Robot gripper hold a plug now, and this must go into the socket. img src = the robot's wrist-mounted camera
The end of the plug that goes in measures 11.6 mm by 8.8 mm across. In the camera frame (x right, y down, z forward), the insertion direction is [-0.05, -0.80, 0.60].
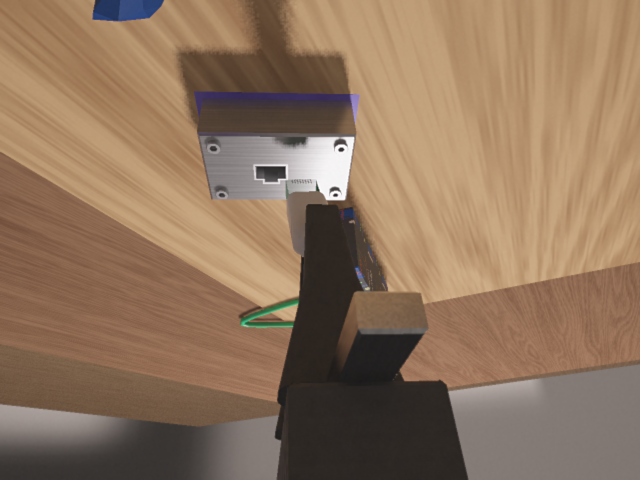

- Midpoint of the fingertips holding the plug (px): (318, 225)
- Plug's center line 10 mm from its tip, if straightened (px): (301, 206)
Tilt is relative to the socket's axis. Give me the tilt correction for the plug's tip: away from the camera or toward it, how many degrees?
Toward the camera, 20°
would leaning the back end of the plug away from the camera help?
yes
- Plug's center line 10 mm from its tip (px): (304, 198)
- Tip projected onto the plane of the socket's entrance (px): (299, 166)
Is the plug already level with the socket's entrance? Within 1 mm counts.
No
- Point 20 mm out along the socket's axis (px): (270, 210)
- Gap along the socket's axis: 11.0 mm
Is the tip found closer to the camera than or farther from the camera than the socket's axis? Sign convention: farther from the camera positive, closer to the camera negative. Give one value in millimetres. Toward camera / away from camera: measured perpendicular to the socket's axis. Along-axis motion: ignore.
-3.2
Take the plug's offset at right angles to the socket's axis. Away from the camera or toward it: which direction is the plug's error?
Toward the camera.
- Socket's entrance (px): (271, 172)
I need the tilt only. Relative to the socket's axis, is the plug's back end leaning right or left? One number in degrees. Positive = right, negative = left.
5
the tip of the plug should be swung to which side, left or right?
right
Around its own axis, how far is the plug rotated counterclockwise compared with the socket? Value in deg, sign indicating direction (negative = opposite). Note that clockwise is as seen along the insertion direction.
-2
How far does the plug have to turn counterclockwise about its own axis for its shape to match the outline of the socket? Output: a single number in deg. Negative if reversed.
2
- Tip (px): (300, 186)
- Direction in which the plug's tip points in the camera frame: [-0.16, -0.54, 0.82]
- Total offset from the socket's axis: 12.0 mm
